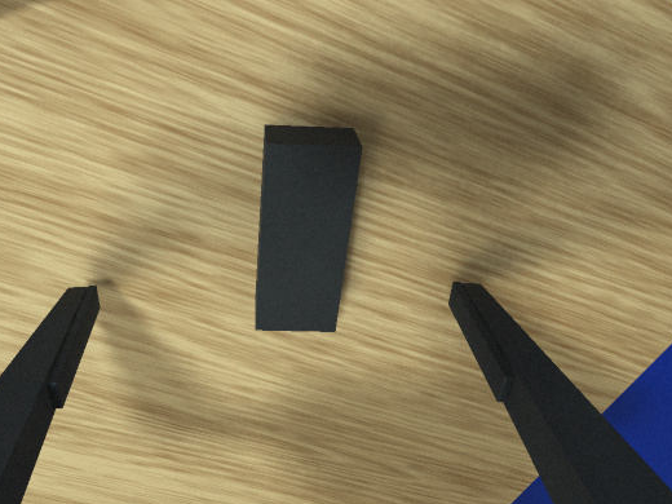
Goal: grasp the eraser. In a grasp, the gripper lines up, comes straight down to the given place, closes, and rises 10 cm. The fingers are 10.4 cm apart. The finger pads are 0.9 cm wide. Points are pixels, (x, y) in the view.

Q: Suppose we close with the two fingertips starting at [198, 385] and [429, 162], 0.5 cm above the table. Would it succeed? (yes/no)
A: no
